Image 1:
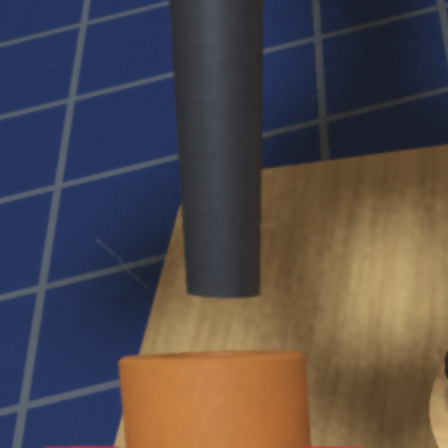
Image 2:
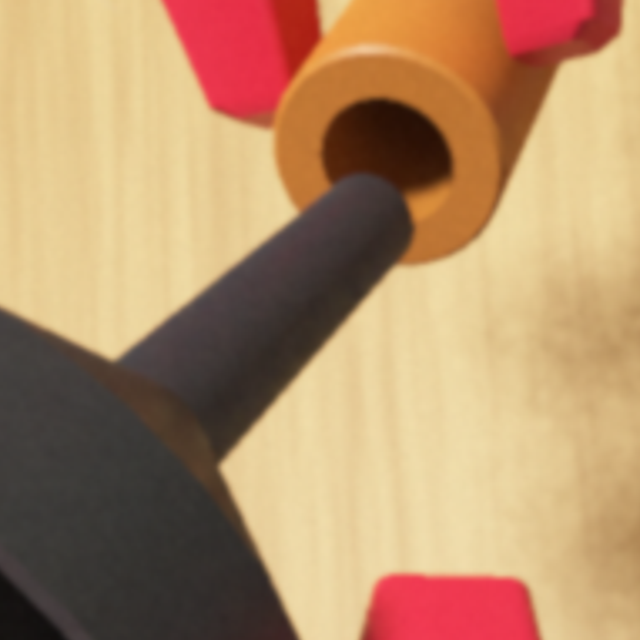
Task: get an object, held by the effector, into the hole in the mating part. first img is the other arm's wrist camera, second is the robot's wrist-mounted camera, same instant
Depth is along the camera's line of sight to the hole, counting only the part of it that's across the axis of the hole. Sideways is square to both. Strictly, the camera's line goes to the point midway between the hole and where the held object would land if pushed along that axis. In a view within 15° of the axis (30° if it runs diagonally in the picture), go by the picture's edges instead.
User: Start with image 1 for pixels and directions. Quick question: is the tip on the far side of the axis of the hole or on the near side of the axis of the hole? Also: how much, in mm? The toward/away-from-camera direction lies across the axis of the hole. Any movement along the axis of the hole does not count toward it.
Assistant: far side, 1.4 mm
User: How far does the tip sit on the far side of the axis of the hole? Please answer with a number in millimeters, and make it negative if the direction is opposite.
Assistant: +1.4
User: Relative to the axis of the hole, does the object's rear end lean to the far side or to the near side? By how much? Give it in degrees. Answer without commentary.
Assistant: near side, 8°
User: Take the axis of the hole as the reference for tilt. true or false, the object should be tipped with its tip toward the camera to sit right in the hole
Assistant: true
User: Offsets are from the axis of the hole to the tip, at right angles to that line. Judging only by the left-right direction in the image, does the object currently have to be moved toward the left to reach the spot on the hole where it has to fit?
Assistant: Yes
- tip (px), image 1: (223, 293)
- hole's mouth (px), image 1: (214, 354)
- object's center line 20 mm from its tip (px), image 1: (218, 75)
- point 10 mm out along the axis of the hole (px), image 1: (207, 248)
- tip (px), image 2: (368, 221)
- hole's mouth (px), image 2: (387, 161)
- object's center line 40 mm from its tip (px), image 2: (90, 487)
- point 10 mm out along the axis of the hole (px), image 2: (352, 224)
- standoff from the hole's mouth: 5.7 mm
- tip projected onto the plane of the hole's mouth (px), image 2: (388, 186)
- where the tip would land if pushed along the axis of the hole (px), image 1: (228, 353)
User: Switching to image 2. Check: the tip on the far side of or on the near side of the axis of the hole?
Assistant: far side
